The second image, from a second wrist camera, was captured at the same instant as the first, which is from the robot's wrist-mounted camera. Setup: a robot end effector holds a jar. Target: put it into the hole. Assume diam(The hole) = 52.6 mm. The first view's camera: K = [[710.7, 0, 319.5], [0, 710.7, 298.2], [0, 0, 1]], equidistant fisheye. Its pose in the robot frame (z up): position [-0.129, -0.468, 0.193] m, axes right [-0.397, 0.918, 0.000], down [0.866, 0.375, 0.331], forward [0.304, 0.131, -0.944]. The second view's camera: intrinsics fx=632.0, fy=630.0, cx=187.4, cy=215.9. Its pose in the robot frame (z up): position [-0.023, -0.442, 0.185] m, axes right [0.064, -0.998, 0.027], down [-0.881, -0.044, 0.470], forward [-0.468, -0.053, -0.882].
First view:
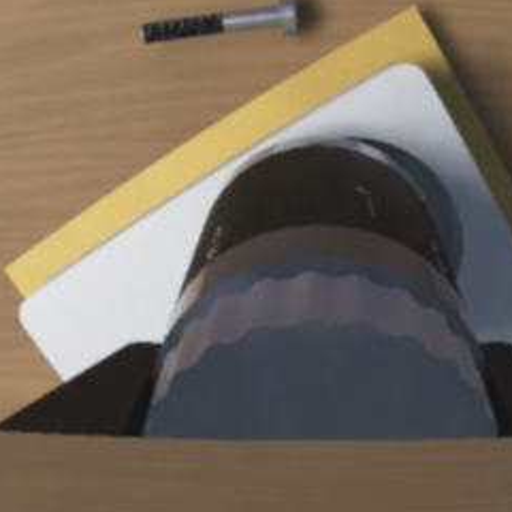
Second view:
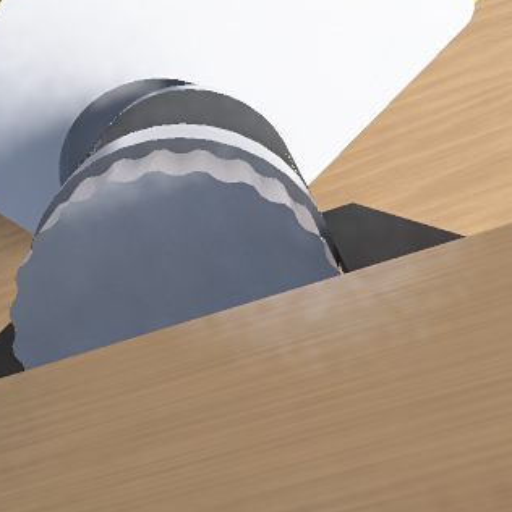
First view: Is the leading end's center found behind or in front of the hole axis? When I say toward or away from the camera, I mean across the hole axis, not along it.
In front
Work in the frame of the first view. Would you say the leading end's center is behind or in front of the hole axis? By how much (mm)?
In front, 3.5 mm
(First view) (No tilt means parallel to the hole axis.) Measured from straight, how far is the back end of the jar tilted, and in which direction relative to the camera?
9°, away from the camera
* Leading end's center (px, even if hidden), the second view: (191, 184)
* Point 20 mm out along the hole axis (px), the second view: (160, 213)
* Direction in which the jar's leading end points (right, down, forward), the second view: [0.03, -0.33, 0.94]
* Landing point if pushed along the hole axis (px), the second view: (191, 178)
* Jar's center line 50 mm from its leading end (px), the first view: (319, 369)
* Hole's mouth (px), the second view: (161, 177)
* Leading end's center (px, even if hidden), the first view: (319, 243)
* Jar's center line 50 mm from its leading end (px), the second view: (184, 263)
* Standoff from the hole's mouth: 3.9 mm
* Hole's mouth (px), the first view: (350, 250)
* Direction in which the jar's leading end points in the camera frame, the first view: [0.00, -0.48, 0.88]
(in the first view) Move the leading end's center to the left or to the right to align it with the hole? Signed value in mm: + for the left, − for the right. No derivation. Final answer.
-7.0
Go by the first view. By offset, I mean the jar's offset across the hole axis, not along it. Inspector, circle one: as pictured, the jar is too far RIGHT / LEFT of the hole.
Left
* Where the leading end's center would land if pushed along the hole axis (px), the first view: (319, 238)
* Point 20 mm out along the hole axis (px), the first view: (354, 276)
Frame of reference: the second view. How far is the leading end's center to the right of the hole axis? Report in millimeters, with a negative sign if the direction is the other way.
7.8
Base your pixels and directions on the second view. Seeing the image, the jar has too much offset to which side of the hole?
The right
